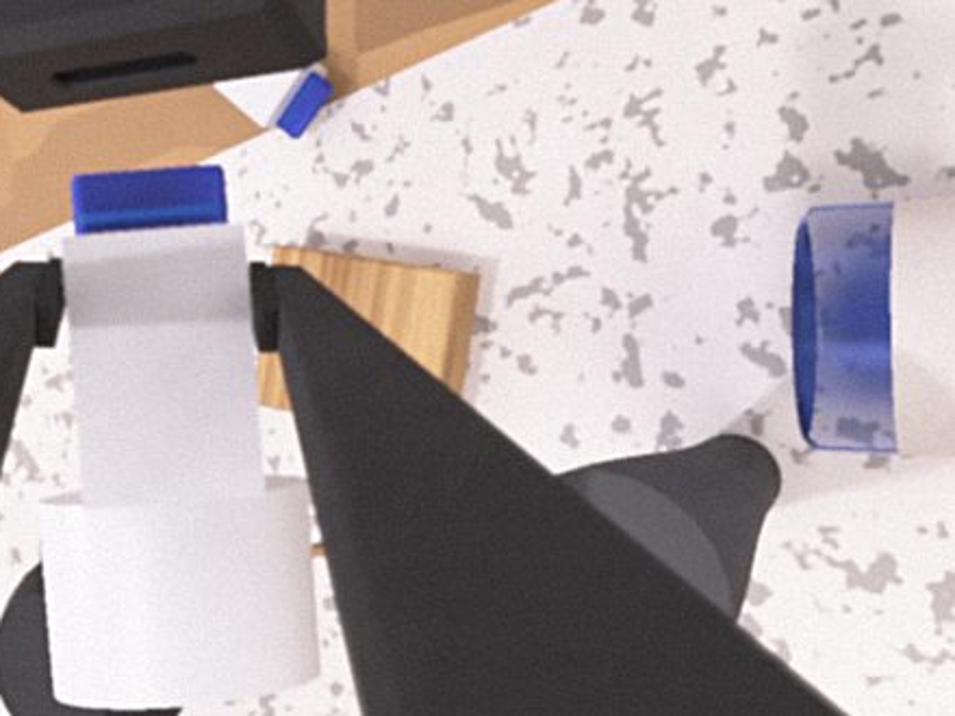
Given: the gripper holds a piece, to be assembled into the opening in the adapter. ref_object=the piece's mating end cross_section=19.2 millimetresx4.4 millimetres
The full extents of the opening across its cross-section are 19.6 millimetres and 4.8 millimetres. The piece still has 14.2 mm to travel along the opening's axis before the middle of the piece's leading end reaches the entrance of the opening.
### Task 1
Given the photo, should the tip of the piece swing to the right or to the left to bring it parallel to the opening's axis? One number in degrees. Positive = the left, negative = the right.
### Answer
-6

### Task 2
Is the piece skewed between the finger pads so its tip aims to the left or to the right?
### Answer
left

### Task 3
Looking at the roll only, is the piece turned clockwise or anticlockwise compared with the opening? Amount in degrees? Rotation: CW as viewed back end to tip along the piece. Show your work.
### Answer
Across its tip, its midline runs from [73, 175] to [220, 164]
Matched to the opening, that would run from [81, 177] to [216, 162]
So it's rolled about 23° clockwise
Final answer: clockwise, 23°

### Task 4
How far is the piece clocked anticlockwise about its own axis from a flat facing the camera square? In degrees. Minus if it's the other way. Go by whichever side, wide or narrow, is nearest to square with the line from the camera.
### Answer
-1

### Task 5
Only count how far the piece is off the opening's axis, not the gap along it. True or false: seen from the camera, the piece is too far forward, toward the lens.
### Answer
True

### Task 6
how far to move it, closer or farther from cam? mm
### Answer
farther, 3.0 mm

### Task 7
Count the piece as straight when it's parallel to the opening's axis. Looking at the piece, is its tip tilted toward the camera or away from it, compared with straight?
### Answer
toward

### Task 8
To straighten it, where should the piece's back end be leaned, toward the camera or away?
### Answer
It should be leaned toward the camera.

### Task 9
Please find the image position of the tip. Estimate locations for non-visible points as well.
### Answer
[147, 170]

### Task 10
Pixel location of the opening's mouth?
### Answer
[123, 71]

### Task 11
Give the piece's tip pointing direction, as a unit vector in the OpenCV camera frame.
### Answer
[-0.08, -1.00, -0.05]

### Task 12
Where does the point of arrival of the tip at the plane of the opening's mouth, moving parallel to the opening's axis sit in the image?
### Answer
[149, 62]

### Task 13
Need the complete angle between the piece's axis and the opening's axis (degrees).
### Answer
17°
